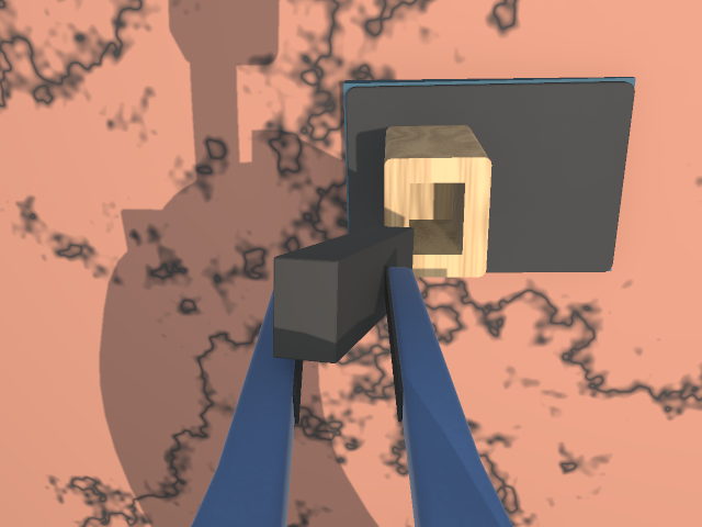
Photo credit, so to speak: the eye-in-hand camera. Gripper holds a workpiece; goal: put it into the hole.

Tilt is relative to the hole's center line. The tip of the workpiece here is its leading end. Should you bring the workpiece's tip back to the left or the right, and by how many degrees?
The left, 10°
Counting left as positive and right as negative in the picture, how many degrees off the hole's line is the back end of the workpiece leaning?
10°
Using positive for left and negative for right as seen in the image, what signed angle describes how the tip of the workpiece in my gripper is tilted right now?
-10°
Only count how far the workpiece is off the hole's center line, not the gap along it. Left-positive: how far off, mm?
13 mm
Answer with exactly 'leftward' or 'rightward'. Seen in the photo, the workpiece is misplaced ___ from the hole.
leftward
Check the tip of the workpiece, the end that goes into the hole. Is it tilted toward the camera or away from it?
Away from it
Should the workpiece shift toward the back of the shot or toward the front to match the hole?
Toward the front
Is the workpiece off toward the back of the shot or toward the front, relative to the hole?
Toward the back
